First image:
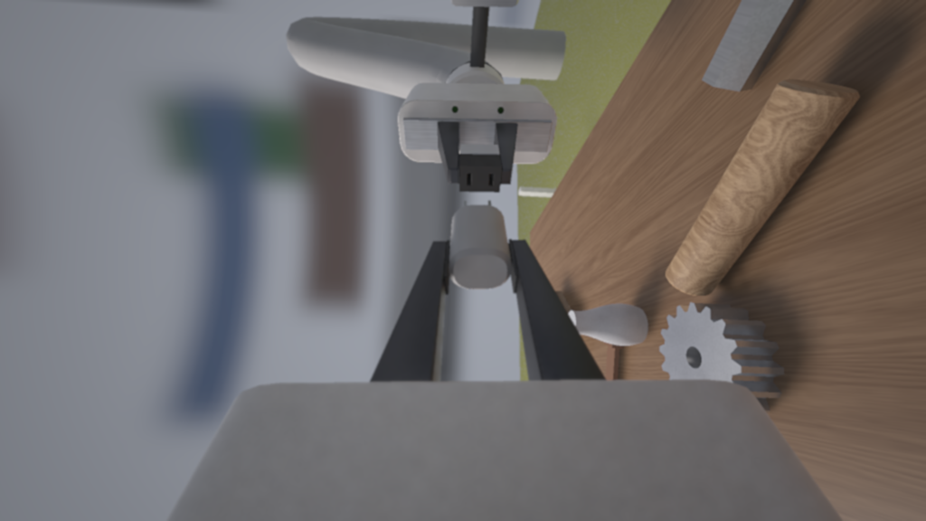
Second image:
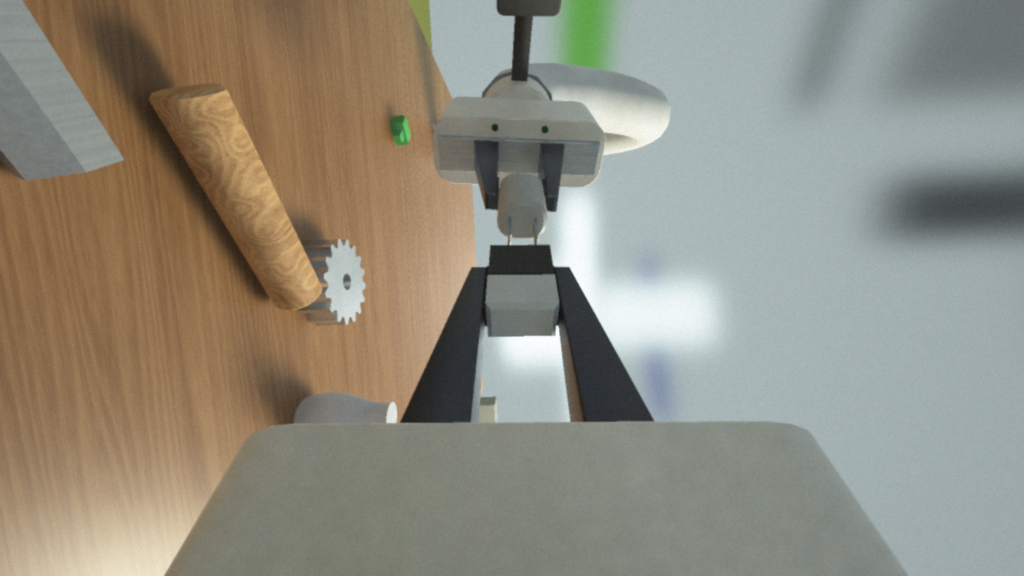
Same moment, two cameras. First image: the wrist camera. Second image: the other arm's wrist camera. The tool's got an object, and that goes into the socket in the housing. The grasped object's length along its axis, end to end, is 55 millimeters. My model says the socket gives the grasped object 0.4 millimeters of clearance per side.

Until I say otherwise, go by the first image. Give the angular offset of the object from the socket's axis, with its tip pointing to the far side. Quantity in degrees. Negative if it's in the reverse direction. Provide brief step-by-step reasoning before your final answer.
Tip at (477, 205)
50 mm back along its center line: (479, 265)
If it were straight, that would be at (480, 265)
The difference has a component of 0.7 px to the near side
At about 1.85 px/mm, that's 0.7 / 1.85 = 0.4 mm
Its back end leans asin(0.4 / 50) = 0° that way
Final answer: 0

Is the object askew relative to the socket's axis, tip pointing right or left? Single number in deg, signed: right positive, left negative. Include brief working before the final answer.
Tip at (477, 205)
50 mm back along its center line: (479, 265)
If it were straight, that would be at (480, 265)
The difference has a component of 0.3 px left
At about 2.42 px/mm, that's 0.3 / 2.42 = 0.1 mm
Its back end leans asin(0.1 / 50) = 0° that way
Final answer: 0

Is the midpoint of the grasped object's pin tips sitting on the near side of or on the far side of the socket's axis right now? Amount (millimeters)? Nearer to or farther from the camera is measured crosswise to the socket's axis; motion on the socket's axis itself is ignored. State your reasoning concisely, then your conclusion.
The first image: tip at (477, 205), socket at (480, 179)
The second image: tip at (523, 241), socket at (519, 261)
Let g be the gap along the axis, d the offset away from the first image's camera, and s the offset to the right in the first image
s ≈ -2.4 mm
In the first image it looks 13.1 mm out along the axis: 0.43 g + 0.9 d + 0.01 s = 13.1
In the second image it looks 9.3 mm out along the axis: 0.57 g - 0.81 d + 0.11 s = 9.3
Solving: g = 22.3 mm, d = 3.9 mm
Final answer: far side, 3.9 mm

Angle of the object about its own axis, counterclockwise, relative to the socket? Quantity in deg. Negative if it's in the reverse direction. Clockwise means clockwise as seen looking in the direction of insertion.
+3
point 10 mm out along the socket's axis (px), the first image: (480, 187)
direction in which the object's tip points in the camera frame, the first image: [0.01, -0.63, 0.78]
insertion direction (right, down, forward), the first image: [0.01, -0.63, 0.78]
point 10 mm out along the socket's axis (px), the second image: (519, 247)
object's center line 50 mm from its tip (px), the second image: (520, 193)
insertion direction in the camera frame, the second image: [0.00, 0.63, -0.77]
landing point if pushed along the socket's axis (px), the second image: (524, 269)
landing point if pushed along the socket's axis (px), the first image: (476, 186)

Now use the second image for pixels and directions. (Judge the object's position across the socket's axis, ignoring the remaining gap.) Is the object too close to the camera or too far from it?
Too far

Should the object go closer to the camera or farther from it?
Closer

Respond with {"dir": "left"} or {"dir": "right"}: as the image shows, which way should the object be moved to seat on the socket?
{"dir": "left"}
